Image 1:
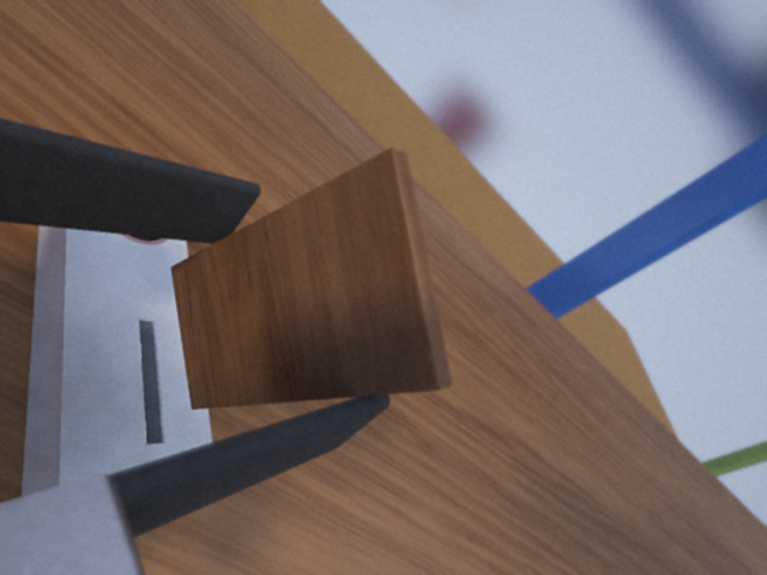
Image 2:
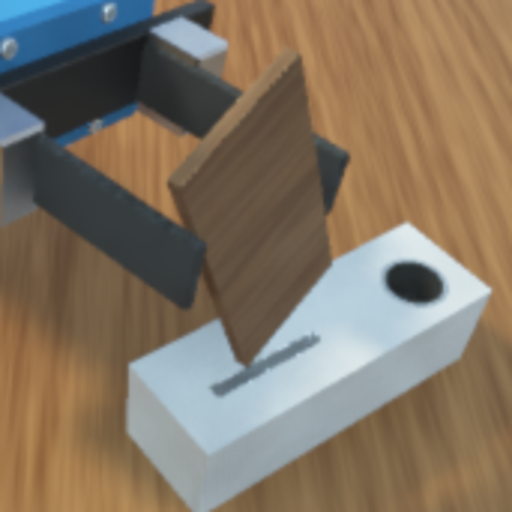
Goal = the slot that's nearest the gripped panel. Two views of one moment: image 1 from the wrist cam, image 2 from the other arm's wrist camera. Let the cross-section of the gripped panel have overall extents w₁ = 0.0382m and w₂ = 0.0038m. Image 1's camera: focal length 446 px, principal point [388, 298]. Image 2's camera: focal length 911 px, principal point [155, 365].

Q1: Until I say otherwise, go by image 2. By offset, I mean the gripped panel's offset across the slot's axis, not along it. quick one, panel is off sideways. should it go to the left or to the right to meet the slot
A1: to the left
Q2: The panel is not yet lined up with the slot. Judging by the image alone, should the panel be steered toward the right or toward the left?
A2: Toward the left
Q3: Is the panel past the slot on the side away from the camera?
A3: Yes
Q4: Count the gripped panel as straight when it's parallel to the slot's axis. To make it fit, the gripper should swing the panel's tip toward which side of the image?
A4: Left
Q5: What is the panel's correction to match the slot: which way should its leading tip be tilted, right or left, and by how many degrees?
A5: Left, 13.5 degrees
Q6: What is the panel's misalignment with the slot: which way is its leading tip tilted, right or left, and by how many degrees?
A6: Right, 13.5 degrees
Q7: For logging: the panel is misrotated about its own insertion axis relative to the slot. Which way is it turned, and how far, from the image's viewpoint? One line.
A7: counterclockwise 12.5 degrees
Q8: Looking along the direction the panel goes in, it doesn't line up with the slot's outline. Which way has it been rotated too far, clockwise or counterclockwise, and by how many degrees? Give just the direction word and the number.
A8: counterclockwise 12.5
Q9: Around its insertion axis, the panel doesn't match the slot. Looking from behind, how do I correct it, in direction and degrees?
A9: Clockwise by 12.5°
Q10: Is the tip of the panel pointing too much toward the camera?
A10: No
